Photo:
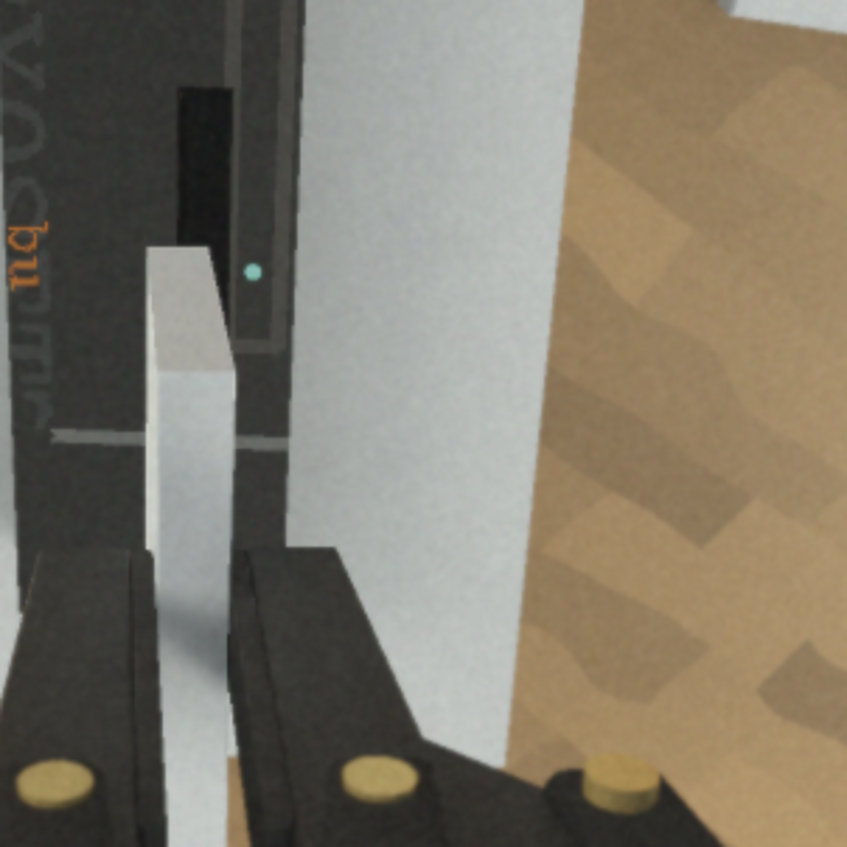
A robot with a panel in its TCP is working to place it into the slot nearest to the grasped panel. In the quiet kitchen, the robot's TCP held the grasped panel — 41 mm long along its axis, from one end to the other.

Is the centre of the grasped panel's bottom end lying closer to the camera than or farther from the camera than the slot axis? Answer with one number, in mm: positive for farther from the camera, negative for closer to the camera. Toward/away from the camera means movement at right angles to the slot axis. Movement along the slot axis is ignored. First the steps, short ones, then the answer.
Leading end at (175, 465), slot at (203, 269)
Gap along the axis ≈ 47.6 mm
Pushed straight in, it lands at (203, 297)
Its miss has a component of 27.3 px farther from the camera
Scale that way ≈ 7.33 px/mm
Offset = 27.3 / 7.33 = 3.7 mm
So: 3.7

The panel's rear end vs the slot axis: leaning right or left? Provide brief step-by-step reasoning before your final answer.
Leading end at (175, 465)
30 mm back along its center line: (187, 587)
If it were straight, that would be at (150, 620)
The difference has a component of 31.1 px right
At about 11.5 px/mm, that's 31.1 / 11.5 = 2.7 mm
Its rear end leans asin(2.7 / 30) = 5° that way, so its leading end points left
So: Right
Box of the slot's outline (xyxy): [175, 87, 233, 436]
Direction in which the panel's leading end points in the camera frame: [-0.06, -0.32, 0.95]
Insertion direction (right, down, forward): [0.05, -0.42, 0.91]
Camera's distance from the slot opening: 22.1 cm
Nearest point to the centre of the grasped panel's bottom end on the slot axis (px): (175, 432)
